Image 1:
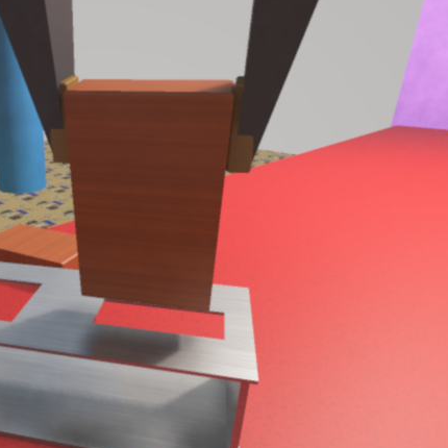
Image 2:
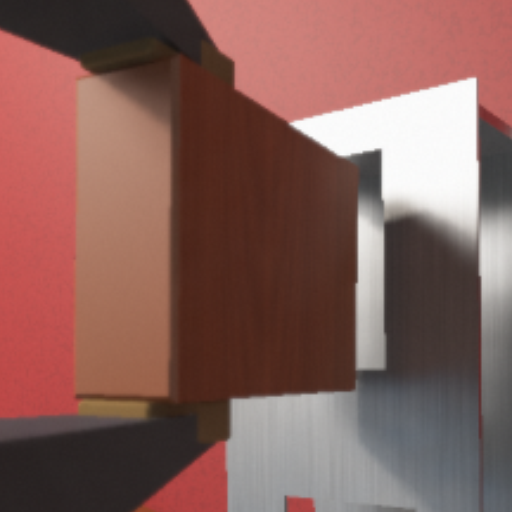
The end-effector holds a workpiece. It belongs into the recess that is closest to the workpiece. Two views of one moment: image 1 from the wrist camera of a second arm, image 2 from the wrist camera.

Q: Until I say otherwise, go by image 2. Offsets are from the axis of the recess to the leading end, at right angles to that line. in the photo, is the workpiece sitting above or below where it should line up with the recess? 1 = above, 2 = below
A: 2
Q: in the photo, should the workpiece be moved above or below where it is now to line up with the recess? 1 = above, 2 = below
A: 1
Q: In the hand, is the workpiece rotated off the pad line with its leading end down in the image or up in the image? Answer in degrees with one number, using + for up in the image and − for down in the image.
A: 0
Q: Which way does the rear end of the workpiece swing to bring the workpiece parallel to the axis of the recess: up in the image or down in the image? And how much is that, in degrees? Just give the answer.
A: 2° down
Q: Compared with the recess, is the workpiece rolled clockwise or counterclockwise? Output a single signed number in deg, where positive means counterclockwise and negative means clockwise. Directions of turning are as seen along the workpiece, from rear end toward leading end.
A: -1
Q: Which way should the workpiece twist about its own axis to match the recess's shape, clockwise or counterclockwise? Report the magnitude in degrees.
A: 1° counterclockwise
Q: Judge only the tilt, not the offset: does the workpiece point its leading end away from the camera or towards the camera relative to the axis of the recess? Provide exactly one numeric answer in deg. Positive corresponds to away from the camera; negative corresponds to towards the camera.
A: +8
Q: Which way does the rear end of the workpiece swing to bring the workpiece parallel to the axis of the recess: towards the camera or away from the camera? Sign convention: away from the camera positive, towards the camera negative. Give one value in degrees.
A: +8
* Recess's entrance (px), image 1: (159, 317)
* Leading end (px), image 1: (147, 290)
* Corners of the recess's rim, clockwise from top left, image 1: (104, 298), (224, 312), (224, 339), (92, 322)
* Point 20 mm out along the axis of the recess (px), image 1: (162, 274)
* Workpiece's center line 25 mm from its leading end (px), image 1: (148, 237)
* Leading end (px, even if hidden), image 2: (319, 281)
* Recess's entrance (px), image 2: (343, 262)
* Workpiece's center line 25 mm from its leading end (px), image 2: (273, 270)
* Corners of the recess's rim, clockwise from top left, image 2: (305, 163), (382, 147), (384, 369), (307, 370)
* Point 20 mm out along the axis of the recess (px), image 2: (300, 253)
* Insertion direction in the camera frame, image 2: [0.64, -0.01, 0.76]
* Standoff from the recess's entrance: 12 mm
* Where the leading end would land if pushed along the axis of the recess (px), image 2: (343, 285)
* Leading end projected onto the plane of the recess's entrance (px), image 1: (146, 315)
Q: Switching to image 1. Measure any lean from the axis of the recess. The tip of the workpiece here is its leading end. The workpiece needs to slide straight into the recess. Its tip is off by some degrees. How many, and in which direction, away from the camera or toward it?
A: 8 degrees, away from the camera.
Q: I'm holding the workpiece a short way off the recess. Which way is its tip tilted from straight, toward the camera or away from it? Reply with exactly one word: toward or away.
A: away
